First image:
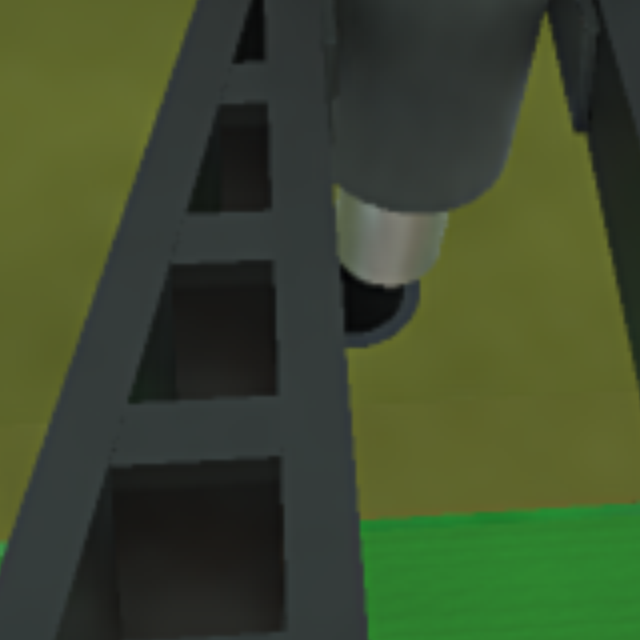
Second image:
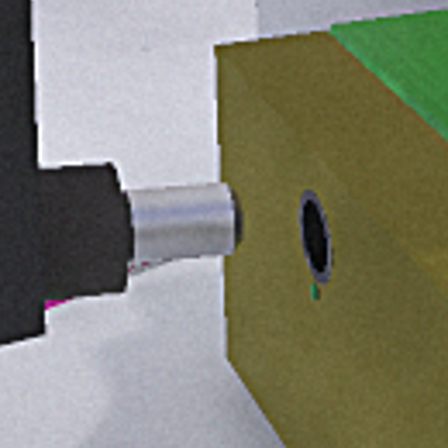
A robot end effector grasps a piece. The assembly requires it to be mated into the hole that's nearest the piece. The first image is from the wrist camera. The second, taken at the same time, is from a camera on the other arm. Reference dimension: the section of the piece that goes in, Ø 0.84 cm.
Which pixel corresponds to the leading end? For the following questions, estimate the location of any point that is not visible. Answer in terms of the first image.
(383, 248)
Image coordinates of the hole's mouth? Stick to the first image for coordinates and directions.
(350, 288)
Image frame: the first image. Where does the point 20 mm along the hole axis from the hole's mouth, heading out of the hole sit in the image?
(355, 118)
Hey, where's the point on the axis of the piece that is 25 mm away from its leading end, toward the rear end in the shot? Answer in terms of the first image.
(429, 25)
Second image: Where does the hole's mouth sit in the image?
(315, 236)
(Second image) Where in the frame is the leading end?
(237, 217)
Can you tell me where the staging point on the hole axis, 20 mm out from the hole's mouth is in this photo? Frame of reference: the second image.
(149, 265)
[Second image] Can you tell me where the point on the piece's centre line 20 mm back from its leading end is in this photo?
(64, 232)
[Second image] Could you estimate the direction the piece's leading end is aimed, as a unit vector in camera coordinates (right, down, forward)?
[0.96, -0.09, 0.26]
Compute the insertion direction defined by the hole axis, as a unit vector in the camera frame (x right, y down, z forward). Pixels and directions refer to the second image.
[0.93, -0.17, 0.32]
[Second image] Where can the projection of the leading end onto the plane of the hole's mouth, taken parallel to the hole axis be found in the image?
(308, 205)
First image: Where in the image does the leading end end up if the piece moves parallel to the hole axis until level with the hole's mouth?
(380, 318)
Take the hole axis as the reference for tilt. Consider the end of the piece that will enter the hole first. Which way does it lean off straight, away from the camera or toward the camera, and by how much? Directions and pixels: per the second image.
Toward the camera, 3.9°
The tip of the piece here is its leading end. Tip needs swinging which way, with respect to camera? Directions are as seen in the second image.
Away from the camera.
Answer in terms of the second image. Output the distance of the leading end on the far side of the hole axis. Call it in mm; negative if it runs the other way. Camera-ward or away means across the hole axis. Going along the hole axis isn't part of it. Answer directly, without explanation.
0.6
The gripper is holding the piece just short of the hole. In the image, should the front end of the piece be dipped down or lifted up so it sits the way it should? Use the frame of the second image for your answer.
up
